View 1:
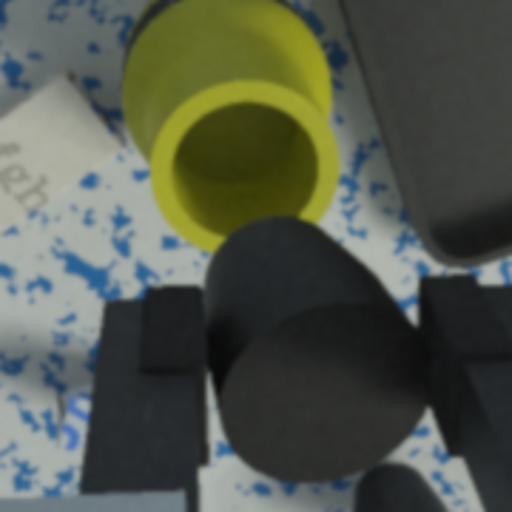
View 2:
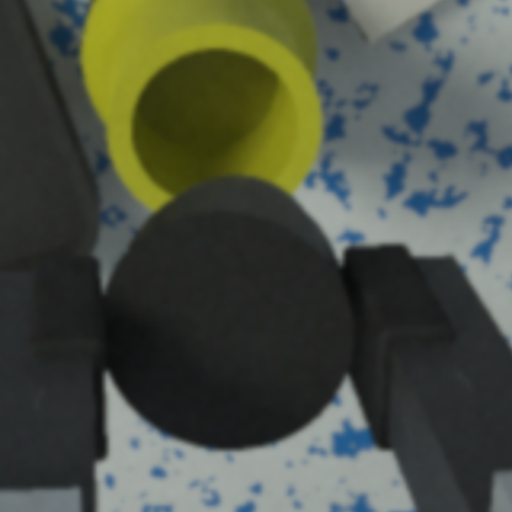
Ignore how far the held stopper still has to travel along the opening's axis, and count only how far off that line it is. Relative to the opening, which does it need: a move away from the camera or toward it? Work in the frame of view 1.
away
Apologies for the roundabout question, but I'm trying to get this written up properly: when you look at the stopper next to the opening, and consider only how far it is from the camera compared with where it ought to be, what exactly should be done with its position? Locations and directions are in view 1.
Move it farther from the camera
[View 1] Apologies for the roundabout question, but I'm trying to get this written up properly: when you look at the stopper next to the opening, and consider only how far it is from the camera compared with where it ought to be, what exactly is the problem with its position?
It's too close to the camera
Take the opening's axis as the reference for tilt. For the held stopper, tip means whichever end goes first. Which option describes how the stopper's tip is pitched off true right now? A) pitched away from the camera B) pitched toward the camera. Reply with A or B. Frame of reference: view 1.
B
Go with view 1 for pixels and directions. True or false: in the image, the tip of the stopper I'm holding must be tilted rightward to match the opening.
True
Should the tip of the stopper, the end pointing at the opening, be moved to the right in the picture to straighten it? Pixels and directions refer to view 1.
Yes
